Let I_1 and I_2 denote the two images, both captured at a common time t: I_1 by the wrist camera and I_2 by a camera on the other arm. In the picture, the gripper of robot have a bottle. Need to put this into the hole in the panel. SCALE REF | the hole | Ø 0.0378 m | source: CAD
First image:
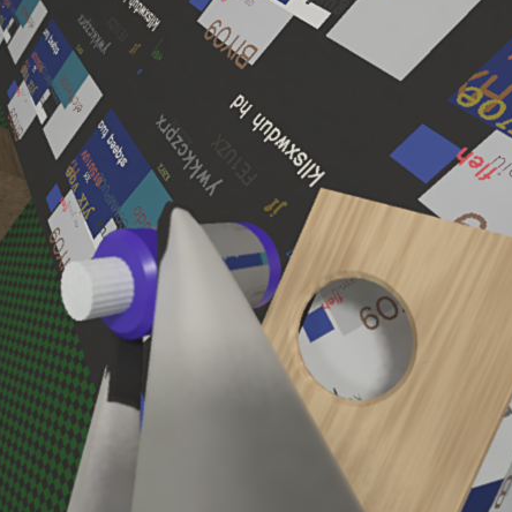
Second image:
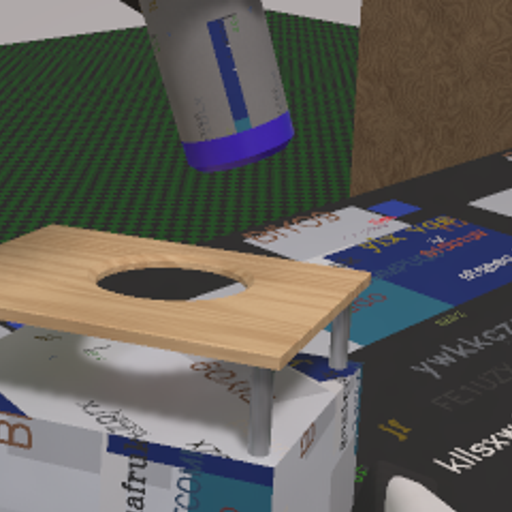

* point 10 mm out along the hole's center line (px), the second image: (172, 235)
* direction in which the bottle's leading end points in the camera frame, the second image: [0.26, 0.83, 0.49]
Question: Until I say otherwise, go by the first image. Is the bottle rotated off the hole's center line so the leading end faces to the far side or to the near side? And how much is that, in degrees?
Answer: 6 degrees to the far side
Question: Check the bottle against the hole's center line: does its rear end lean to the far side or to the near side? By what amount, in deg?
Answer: 6 degrees to the near side
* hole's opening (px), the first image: (346, 335)
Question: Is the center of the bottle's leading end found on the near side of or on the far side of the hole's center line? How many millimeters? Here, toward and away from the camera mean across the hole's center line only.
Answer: 24 mm to the far side
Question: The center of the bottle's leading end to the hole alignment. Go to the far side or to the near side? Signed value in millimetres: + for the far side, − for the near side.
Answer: -24
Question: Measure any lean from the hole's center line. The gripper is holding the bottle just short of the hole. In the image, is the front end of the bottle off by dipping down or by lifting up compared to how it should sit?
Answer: up
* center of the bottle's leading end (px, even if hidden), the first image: (246, 264)
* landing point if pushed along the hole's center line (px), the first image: (292, 280)
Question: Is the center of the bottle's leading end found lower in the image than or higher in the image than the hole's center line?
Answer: higher
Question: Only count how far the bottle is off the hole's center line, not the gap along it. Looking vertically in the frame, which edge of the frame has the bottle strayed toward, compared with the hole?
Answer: The top edge
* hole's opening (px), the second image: (171, 275)
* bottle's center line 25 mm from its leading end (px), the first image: (194, 272)
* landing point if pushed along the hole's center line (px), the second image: (239, 256)
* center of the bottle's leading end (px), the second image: (243, 155)
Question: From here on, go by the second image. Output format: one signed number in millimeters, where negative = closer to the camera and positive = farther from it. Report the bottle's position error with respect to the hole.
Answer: 21
